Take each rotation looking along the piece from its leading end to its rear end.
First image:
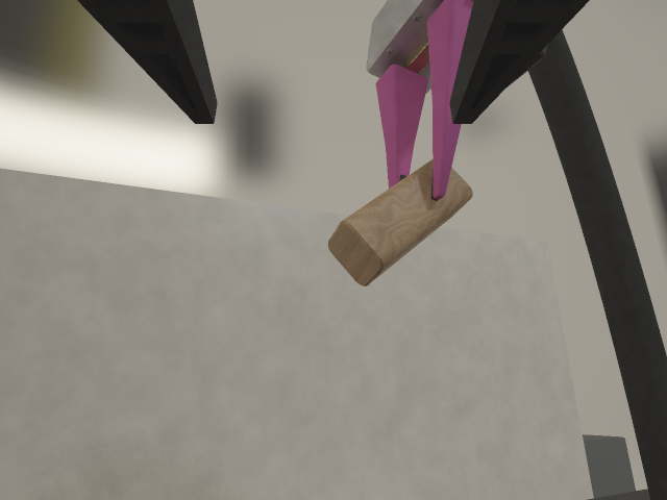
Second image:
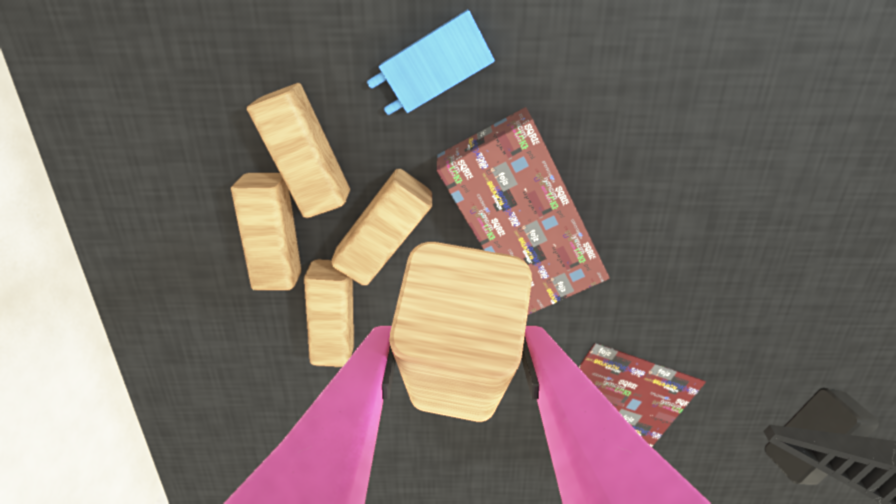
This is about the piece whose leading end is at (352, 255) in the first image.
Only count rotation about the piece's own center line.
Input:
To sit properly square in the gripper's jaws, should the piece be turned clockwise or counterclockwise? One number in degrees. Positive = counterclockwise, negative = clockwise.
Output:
-11
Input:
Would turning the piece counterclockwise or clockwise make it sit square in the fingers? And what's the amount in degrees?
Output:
Clockwise, 11 degrees
